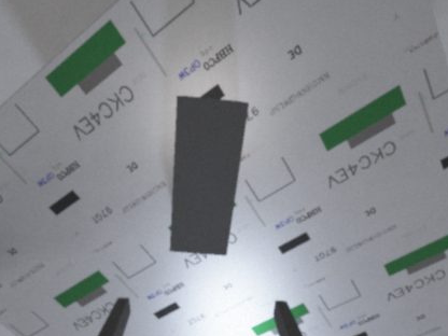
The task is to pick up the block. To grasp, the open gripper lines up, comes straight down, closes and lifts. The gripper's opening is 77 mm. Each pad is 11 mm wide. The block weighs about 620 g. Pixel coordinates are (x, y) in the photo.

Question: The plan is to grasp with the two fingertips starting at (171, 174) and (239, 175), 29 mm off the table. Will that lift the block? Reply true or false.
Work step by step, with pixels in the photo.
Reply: Way in: clear.
The fingers overlap it by 40 mm from their tips.
Width at the pads: 63 mm
Once gripped, the pads press on it head-on.
Weight: about 620 g
Center of mass: (204, 175), 2 mm horizontally from the middle of where it's gripped
The pads can hold that.
Answer: true
